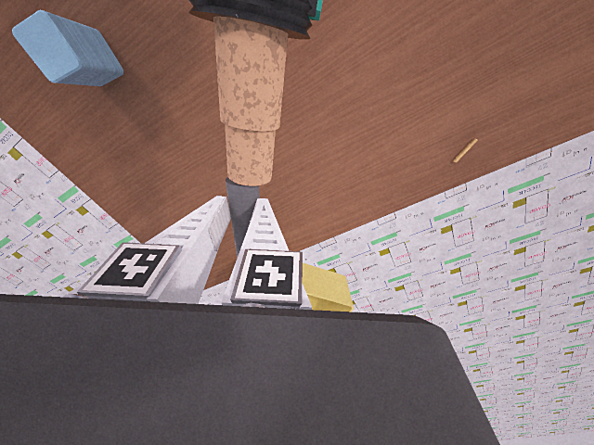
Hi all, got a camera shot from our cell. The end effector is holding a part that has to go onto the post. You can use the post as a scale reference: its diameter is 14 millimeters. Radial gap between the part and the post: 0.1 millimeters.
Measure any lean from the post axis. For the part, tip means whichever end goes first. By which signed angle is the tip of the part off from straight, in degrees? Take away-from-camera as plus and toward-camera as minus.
+5°
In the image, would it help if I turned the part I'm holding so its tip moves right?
Yes
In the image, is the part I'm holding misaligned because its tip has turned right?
No
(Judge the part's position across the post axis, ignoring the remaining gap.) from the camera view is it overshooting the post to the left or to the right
to the right
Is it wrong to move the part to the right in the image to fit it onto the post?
Yes
